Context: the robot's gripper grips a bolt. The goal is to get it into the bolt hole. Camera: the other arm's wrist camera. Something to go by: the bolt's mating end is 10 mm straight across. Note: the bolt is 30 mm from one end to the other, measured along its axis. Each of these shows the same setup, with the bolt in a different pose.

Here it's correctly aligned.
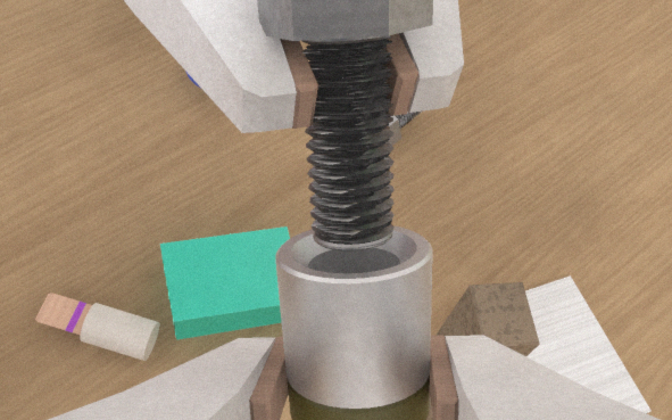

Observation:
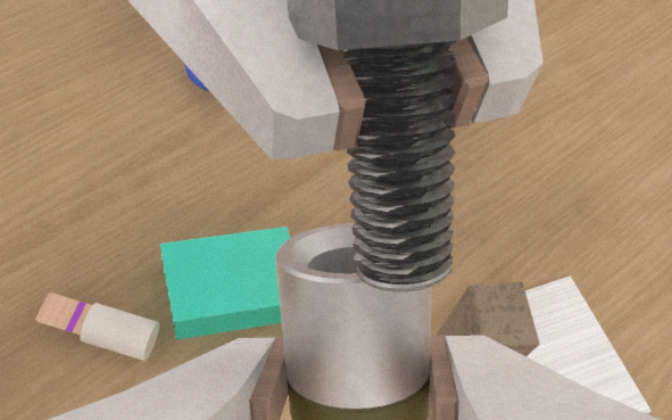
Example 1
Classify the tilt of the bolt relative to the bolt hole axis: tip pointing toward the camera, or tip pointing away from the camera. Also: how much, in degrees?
Away, 4°
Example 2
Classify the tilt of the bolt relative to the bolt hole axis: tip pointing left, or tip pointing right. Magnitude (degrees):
Right, 2°
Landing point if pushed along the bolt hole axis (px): (403, 295)

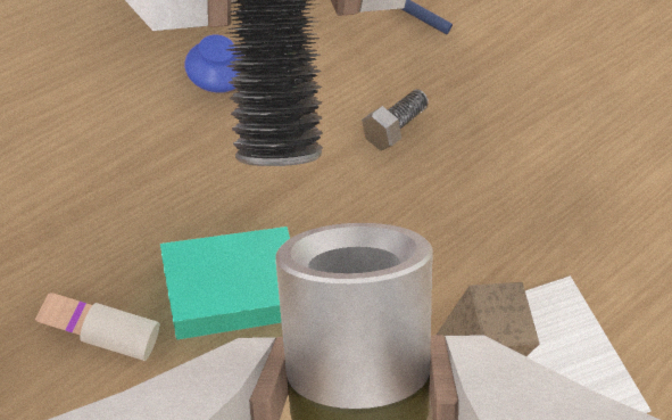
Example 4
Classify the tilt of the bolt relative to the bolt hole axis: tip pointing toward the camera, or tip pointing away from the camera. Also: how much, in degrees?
Toward, 3°
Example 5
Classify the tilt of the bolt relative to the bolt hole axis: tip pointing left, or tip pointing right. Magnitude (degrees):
Left, 2°
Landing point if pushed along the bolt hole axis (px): (287, 258)

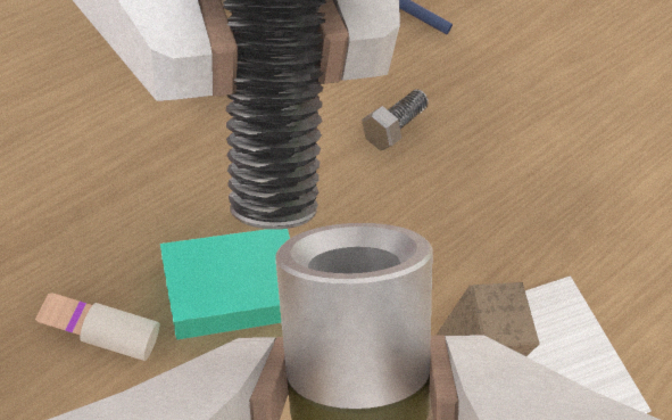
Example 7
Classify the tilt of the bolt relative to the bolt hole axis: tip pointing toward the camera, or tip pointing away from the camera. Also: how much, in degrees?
Away, 6°
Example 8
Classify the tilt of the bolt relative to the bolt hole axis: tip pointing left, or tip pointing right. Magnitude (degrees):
Left, 6°
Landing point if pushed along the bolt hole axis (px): (278, 266)

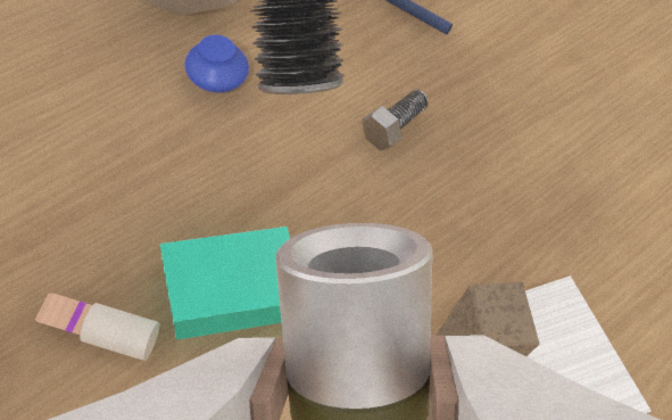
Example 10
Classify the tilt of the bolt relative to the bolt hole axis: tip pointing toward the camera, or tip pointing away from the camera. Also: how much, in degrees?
0°
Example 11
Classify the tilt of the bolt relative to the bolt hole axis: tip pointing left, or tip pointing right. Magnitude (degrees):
0°
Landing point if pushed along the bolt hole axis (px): (311, 242)
